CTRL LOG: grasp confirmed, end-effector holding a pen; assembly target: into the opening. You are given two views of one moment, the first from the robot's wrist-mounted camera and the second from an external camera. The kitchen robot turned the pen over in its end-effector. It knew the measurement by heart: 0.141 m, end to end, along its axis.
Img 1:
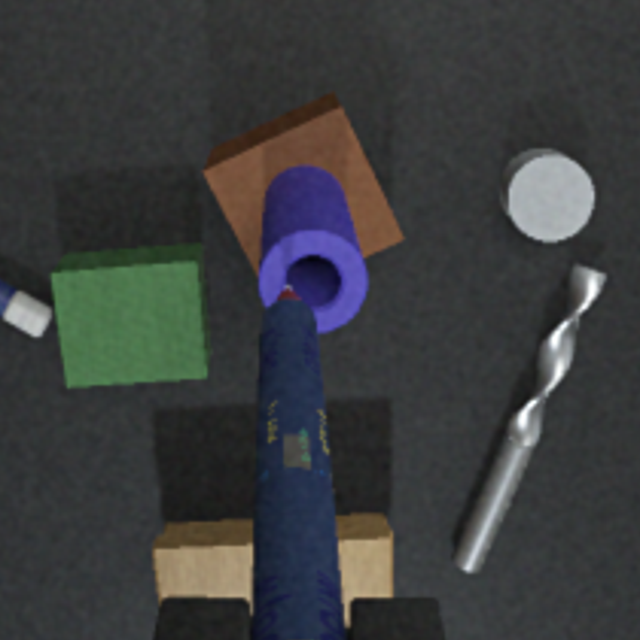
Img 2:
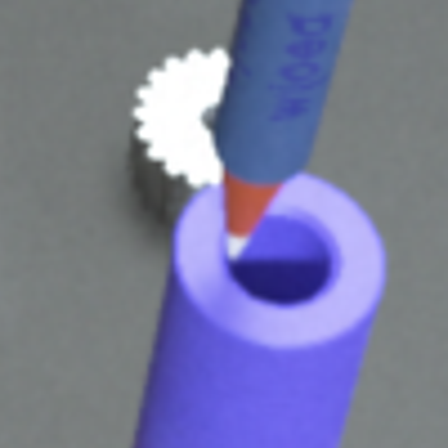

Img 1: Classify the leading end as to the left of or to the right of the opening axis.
left
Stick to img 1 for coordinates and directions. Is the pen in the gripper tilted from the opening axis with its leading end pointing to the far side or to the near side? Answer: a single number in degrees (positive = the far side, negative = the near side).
-2
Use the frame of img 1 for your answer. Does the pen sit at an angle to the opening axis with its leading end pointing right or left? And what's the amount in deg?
0 degrees
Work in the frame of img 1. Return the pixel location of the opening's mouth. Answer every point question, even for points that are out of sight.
(313, 282)
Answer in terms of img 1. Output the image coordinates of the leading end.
(287, 287)
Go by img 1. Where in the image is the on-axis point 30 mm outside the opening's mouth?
(317, 327)
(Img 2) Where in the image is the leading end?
(232, 252)
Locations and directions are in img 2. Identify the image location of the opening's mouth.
(279, 255)
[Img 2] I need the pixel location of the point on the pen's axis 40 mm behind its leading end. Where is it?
(284, 48)
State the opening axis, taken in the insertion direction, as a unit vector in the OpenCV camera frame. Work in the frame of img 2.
[-0.03, 0.67, 0.75]
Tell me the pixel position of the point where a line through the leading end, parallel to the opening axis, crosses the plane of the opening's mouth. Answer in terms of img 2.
(230, 260)
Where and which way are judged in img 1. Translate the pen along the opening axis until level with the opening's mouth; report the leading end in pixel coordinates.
(287, 285)
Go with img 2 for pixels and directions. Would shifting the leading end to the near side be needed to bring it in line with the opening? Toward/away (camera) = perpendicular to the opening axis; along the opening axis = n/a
no
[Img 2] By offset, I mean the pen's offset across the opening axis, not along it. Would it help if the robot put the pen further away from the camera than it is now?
Yes
